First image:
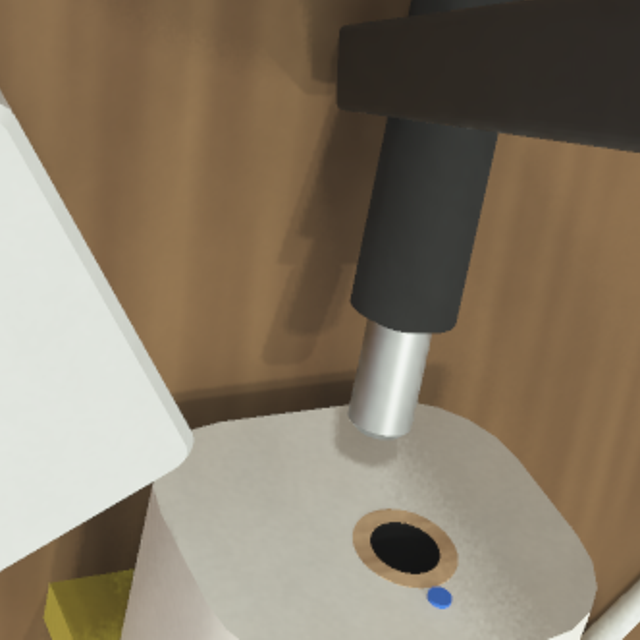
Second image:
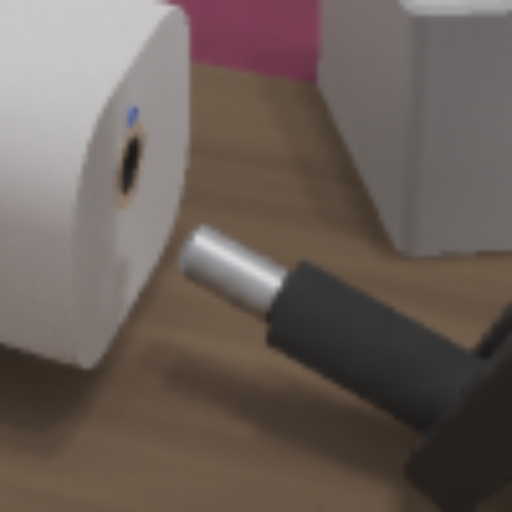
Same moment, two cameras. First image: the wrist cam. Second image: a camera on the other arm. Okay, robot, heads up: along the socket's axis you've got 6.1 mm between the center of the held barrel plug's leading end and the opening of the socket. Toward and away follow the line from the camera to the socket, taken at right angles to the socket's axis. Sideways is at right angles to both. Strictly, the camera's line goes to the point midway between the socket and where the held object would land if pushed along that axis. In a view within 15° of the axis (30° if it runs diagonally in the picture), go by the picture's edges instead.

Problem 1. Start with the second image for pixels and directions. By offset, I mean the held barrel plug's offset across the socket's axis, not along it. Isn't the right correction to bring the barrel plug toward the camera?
Yes
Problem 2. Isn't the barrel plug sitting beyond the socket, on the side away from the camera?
Yes
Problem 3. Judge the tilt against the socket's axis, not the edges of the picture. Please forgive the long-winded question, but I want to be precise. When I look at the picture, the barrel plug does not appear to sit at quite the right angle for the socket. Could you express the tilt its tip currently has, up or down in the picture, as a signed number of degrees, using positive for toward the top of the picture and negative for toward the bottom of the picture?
+13°
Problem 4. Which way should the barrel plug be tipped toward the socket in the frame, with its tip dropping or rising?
dropping
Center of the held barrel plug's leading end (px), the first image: (377, 429)
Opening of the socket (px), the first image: (405, 547)
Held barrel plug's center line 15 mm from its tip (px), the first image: (412, 266)
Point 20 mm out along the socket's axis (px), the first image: (463, 358)
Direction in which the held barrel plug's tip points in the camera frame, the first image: [-0.16, 0.96, 0.25]
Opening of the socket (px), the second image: (129, 165)
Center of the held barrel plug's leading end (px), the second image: (186, 246)
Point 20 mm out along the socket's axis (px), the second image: (322, 217)
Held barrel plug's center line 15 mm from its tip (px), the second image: (322, 322)
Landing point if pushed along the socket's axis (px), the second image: (129, 230)
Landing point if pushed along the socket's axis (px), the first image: (362, 483)
